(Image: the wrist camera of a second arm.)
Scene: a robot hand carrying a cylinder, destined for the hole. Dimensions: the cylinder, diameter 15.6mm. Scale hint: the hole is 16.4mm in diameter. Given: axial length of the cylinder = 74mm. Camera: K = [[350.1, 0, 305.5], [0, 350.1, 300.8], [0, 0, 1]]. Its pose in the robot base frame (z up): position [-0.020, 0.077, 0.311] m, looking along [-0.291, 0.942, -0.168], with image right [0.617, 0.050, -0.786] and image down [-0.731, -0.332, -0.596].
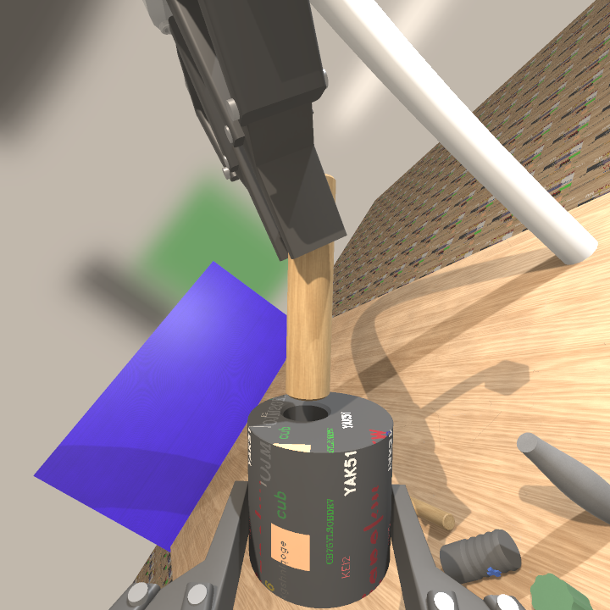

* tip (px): [307, 394]
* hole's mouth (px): [305, 410]
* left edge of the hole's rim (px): [283, 410]
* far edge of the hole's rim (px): [305, 402]
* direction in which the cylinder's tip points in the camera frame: [-0.02, 1.00, 0.08]
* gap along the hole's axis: 7.5 mm
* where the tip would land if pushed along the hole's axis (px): [307, 414]
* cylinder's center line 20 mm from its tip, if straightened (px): [307, 337]
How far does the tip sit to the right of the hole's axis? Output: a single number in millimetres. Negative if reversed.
0.7
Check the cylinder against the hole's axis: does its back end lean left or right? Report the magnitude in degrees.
1.1° right
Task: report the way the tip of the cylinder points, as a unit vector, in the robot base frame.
[-0.77, -0.26, -0.59]
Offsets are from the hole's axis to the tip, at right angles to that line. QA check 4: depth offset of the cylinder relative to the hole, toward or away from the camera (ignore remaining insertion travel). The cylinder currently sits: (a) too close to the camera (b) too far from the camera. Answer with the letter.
a
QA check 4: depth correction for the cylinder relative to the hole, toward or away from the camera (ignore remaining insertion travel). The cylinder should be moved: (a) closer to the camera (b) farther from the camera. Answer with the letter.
b
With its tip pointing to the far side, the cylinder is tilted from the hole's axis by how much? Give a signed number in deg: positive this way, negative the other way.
-0.3
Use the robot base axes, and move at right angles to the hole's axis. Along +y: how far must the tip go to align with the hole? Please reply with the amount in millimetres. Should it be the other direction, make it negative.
3.5
